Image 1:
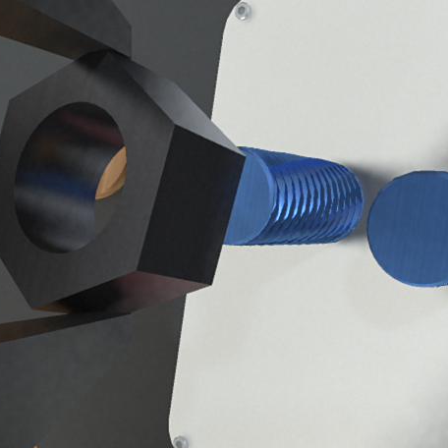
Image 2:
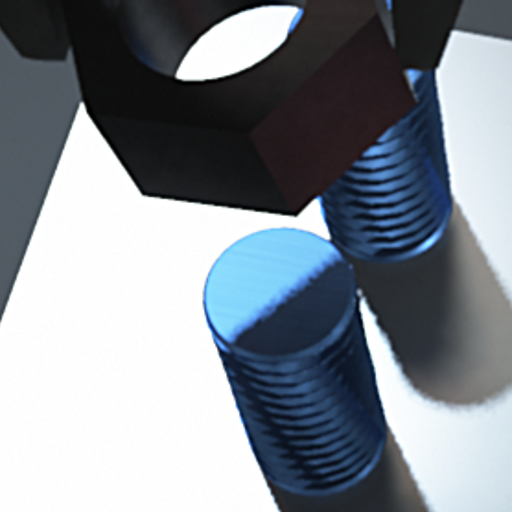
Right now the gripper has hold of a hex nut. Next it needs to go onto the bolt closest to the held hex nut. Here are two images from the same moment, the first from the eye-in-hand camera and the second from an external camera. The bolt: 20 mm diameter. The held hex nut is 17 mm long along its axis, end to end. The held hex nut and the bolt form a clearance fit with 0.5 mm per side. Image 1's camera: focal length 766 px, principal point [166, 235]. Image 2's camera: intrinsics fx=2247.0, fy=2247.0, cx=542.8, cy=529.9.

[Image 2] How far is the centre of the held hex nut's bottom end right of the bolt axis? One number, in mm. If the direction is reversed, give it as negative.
4.4
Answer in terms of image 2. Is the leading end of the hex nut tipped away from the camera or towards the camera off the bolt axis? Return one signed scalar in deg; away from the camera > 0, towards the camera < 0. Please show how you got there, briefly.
Leading end at [262, 85]
10 mm back along its center line: [234, 32]
If it were straight, that would be at [249, 32]
The difference has a component of 4.1 px away from the camera
At about 7.77 px/mm, that's 4.1 / 7.77 = 0.5 mm
Its back end leans asin(0.5 / 10) = 3° that way, so its leading end points towards the camera
So: -3
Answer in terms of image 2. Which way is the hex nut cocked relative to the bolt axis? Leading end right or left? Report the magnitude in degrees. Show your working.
Leading end at [262, 85]
10 mm back along its center line: [234, 32]
If it were straight, that would be at [249, 32]
The difference has a component of 14.6 px left
At about 9.37 px/mm, that's 14.6 / 9.37 = 1.6 mm
Its back end leans asin(1.6 / 10) = 9° that way, so its leading end points right
So: 9 degrees right
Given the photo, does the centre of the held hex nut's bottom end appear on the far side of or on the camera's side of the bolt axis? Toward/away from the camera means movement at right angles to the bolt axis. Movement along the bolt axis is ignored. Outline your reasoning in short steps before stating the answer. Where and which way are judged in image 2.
Image 2: leading end at [262, 85], bolt at [278, 290]
Image 1: leading end at [145, 201], bolt at [228, 195]
Let g be the gap along the axis, d the offset away from image 2's camera, and s the offset to the right in image 2
s ≈ 4.4 mm
In image 2 it looks 22.3 mm out along the axis: 0.5 g + 0.87 d - 0.01 s = 22.3
In image 1 it looks 12.6 mm out along the axis: 0.54 g - 0.77 d - 0.34 s = 12.6
Solving: g = 34.5 mm, d = 5.9 mm
So: far side
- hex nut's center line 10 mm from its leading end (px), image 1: [101, 187]
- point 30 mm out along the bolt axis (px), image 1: [127, 189]
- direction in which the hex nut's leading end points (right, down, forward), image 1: [0.60, 0.16, 0.78]
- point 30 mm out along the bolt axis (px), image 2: [241, 161]
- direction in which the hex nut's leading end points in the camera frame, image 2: [0.19, 0.39, 0.90]
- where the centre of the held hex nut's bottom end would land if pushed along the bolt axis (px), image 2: [301, 241]
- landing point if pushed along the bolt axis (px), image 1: [260, 206]
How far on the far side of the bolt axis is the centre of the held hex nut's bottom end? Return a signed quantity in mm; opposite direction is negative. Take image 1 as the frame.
-7.3
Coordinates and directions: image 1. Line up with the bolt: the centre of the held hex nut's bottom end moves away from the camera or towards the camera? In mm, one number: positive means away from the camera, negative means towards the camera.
7.3
